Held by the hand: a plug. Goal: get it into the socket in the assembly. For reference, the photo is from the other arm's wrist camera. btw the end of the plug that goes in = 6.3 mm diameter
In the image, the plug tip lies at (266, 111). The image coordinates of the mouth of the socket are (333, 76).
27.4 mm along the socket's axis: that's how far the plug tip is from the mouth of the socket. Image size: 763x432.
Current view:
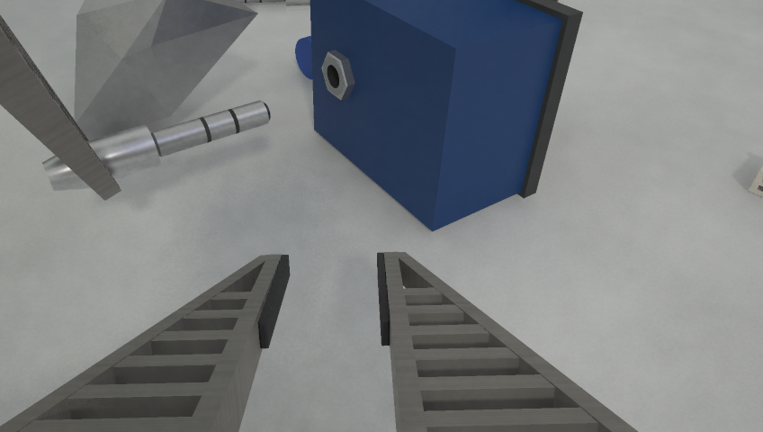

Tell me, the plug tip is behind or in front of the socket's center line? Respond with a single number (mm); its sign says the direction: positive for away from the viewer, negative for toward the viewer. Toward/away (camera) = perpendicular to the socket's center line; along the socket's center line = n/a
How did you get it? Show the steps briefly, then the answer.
Leading end at (266, 111), socket at (333, 76)
Gap along the axis ≈ 27.4 mm
Pushed straight in, it lands at (354, 86)
Its miss has a component of 18.0 px toward the viewer
Scale that way ≈ 1.68 px/mm
Offset = 18.0 / 1.68 = 10.7 mm
Answer: -10.7
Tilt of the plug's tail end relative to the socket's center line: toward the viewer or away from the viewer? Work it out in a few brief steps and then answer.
If it were straight, the plug would be seen about 69° from end-on
It's seen about 71° from end-on
Its tail end leans 71 - 69 = 2° away from the viewer, so its leading end points toward the viewer
Answer: Away
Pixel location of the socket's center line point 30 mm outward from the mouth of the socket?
(239, 101)
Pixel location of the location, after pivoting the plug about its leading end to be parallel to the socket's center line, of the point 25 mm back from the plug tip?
(172, 137)
